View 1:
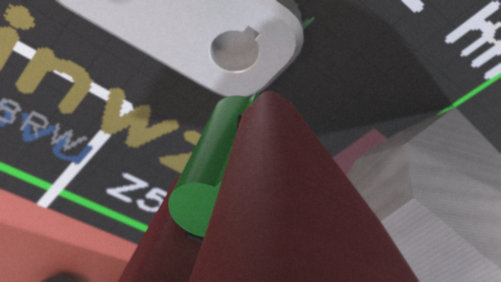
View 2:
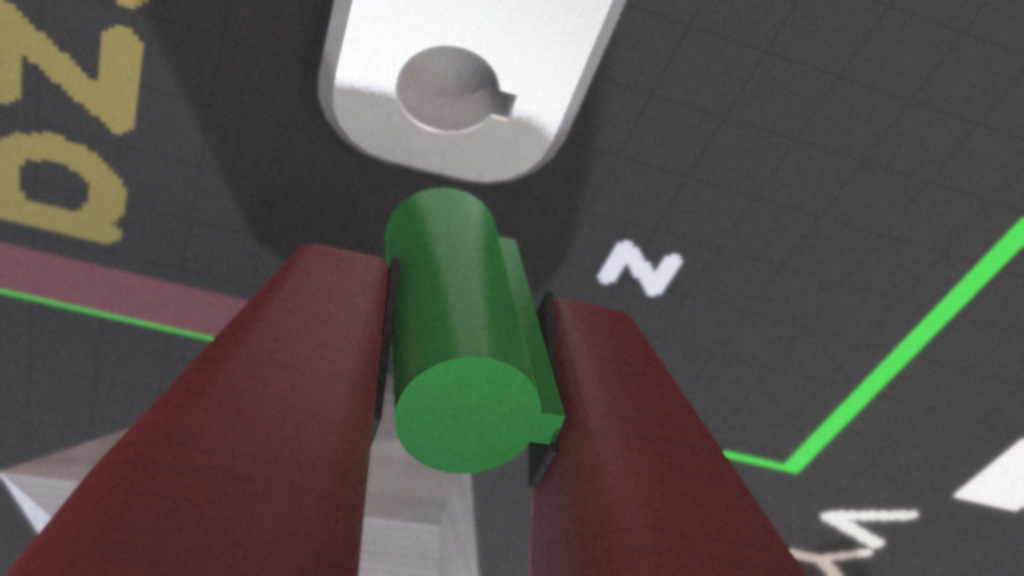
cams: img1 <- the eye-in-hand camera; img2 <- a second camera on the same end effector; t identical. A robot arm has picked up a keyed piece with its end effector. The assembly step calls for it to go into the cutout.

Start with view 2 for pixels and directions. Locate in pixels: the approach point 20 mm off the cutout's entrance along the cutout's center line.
(437, 219)
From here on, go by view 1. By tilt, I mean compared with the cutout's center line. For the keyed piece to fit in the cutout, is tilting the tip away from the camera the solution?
No
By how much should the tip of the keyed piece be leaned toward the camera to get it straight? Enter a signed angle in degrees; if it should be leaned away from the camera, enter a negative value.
12°
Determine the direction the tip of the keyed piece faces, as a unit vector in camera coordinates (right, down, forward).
[0.19, -0.54, 0.82]
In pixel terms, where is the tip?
(239, 119)
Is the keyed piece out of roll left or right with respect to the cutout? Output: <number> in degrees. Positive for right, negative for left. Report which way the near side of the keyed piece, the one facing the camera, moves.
0
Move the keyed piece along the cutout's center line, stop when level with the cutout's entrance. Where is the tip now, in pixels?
(241, 53)
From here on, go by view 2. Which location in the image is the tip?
(441, 238)
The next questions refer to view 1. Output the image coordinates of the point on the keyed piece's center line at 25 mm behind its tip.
(203, 207)
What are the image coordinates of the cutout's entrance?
(234, 52)
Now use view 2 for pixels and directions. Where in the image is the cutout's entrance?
(448, 91)
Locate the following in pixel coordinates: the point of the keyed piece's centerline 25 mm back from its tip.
(467, 409)
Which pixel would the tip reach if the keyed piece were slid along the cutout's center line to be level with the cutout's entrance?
(451, 103)
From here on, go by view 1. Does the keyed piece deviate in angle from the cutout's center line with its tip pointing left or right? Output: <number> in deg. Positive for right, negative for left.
11
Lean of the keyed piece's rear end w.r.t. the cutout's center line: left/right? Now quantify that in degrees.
Left, 11°
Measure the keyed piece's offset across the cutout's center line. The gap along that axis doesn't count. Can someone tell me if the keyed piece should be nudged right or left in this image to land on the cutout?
It should be nudged left.
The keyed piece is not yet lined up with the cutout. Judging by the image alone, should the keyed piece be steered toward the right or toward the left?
Toward the left
